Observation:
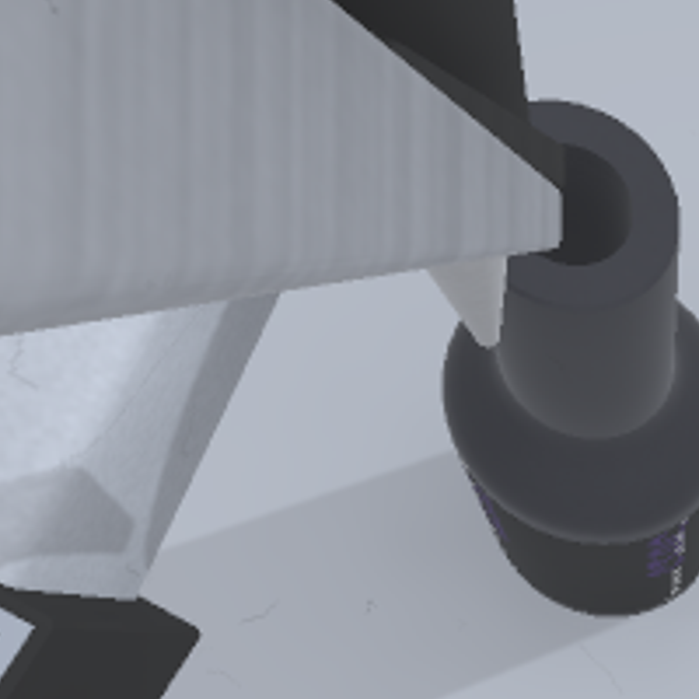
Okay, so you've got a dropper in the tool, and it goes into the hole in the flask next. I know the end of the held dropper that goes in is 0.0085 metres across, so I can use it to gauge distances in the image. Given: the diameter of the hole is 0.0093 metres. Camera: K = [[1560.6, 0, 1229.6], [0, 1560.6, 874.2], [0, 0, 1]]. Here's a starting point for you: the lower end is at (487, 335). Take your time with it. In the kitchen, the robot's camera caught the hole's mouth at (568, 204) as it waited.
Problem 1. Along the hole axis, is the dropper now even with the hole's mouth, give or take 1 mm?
Yes
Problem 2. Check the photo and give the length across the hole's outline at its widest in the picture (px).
137
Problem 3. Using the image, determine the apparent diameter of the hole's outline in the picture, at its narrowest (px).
115
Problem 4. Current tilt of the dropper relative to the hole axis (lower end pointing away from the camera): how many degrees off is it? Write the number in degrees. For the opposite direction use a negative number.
2
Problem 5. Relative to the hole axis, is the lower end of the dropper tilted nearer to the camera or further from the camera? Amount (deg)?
2° further
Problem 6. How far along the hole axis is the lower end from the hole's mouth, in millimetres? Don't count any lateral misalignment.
0.2 mm
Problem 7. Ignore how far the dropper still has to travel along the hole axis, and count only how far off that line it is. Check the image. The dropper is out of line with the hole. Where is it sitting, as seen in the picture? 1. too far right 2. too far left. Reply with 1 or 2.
2
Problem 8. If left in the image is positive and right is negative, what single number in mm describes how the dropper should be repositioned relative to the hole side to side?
-7.6 mm
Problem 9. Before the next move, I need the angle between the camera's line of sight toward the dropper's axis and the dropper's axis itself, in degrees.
16
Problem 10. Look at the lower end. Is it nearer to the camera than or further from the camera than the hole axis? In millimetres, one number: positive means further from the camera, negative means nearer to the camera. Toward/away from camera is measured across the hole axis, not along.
-9.6
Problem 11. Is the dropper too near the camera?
Yes
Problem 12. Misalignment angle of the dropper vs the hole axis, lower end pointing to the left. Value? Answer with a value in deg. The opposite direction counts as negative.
1
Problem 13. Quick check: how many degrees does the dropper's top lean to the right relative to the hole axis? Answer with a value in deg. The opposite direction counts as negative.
1
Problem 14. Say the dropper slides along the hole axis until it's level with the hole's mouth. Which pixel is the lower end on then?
(487, 336)
